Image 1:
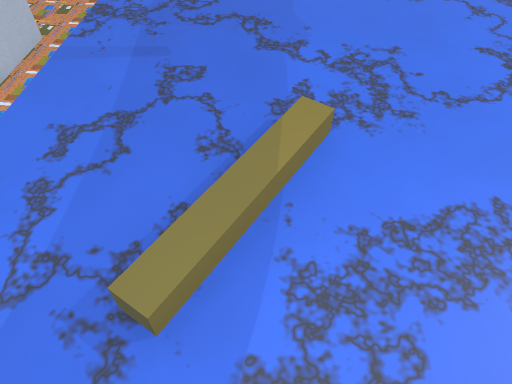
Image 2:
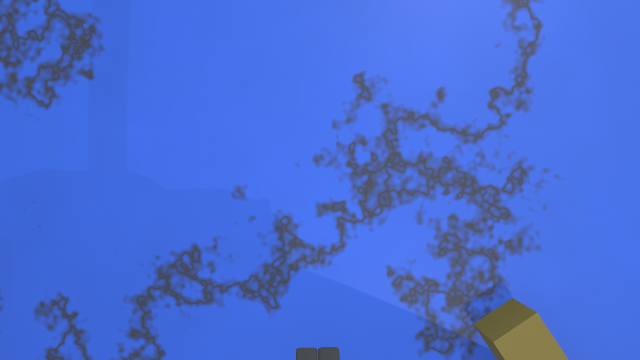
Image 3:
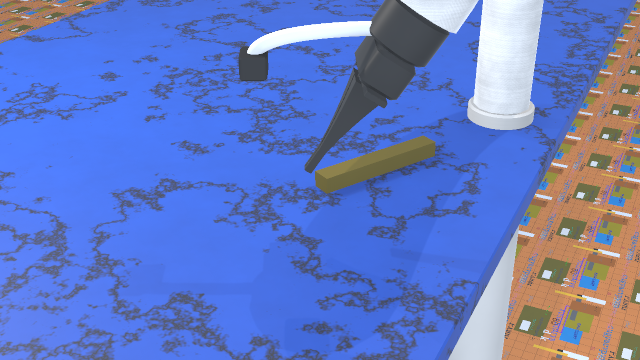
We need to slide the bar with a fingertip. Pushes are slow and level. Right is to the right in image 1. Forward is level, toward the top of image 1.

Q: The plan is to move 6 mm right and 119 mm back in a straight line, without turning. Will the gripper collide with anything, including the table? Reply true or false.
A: false
